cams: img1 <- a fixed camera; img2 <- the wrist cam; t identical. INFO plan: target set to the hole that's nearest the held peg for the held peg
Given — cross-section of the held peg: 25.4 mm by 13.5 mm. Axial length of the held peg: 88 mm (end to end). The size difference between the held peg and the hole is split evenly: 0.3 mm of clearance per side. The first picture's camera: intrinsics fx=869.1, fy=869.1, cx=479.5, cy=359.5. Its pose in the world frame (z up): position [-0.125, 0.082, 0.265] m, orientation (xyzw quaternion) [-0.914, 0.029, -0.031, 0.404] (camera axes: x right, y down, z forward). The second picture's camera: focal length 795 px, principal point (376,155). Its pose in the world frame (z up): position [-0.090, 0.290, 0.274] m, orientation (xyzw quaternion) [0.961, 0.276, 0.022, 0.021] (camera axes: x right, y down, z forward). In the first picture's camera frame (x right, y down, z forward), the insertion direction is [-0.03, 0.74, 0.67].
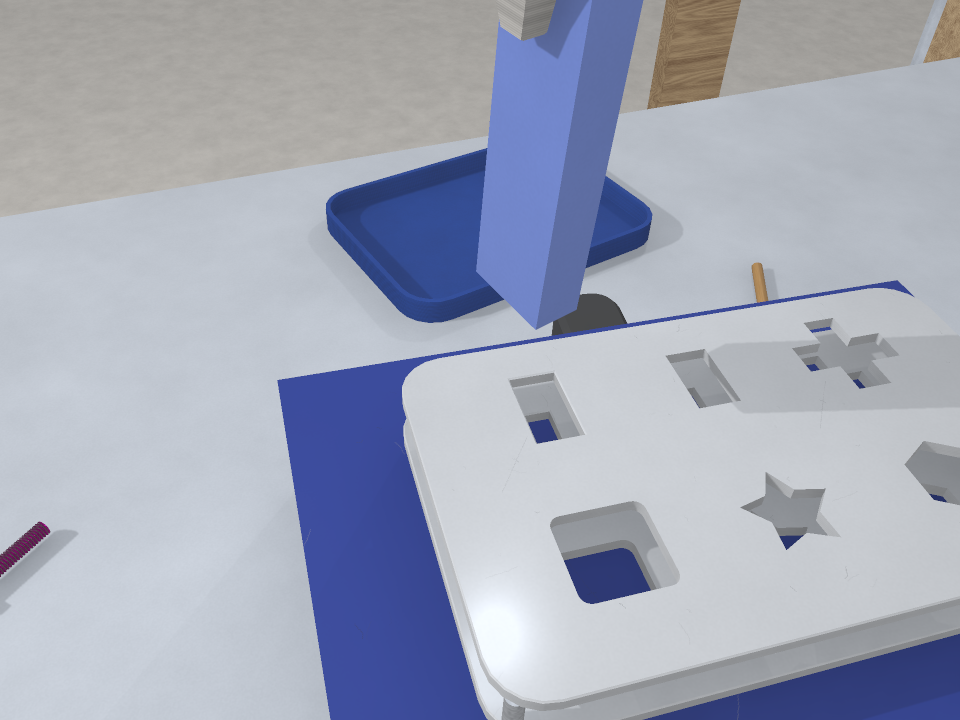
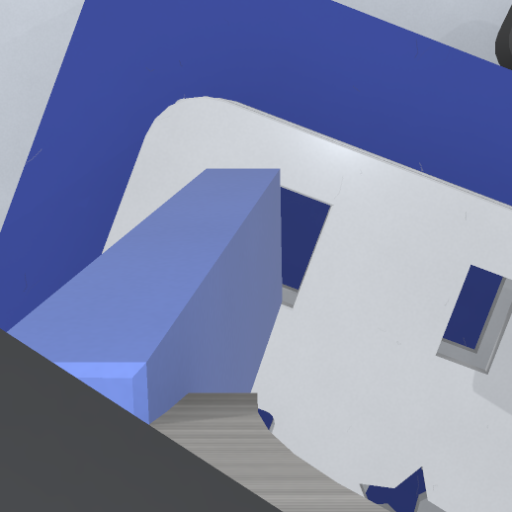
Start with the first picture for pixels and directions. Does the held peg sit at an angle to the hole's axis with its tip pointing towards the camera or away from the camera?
Away
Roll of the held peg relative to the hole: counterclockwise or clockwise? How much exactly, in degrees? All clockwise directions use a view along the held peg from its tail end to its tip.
Counterclockwise, 21 degrees
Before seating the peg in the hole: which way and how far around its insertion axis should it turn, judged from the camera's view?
clockwise 21°
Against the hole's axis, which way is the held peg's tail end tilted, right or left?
Right
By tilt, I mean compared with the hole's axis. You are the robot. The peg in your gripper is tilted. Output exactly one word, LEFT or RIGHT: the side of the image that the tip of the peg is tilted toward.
LEFT
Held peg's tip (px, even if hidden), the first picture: (525,292)
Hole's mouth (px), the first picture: (546,405)
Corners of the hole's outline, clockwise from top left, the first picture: (509,379), (554,371), (585,433), (537,442)
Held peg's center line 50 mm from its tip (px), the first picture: (550,127)
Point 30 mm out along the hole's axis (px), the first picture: (555,325)
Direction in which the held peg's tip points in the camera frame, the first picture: [-0.07, 0.67, 0.74]
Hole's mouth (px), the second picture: (283,247)
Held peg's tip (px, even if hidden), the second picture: (245,234)
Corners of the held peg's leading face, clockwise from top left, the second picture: (212,172), (276,172), (278,295), (216,294)
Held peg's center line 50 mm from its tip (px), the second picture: (181,335)
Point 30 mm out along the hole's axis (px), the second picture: (271,272)
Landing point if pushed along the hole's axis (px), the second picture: (266,210)
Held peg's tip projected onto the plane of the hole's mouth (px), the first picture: (516,393)
